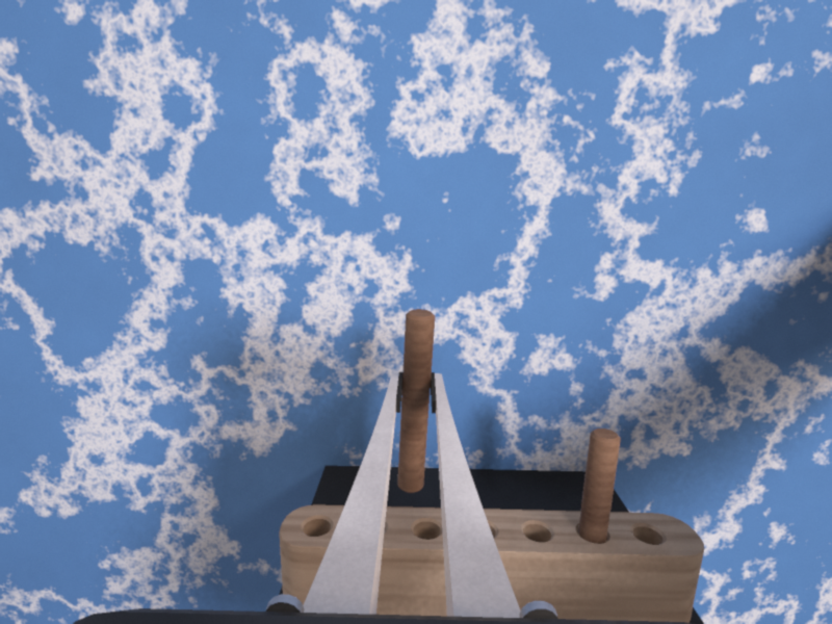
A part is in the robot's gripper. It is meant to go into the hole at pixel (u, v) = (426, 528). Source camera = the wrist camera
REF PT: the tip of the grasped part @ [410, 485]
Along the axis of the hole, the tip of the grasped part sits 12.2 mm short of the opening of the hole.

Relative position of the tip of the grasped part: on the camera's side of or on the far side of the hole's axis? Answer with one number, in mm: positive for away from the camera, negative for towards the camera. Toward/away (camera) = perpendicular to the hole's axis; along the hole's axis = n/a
8.7
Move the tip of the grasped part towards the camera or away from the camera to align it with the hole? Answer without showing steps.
towards
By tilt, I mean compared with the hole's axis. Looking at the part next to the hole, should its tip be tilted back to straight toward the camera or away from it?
Its tip should be tilted back toward the camera.
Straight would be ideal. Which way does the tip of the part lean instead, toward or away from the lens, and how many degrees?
Away from the lens, 5°
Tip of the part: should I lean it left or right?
Right.
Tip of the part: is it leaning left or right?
Left.
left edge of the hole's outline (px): [413, 527]
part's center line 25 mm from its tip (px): [413, 430]
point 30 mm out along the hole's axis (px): [429, 457]
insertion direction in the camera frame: [-0.02, 0.97, 0.25]
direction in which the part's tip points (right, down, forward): [-0.05, 0.94, 0.33]
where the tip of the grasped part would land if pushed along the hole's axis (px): [409, 513]
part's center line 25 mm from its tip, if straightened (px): [411, 427]
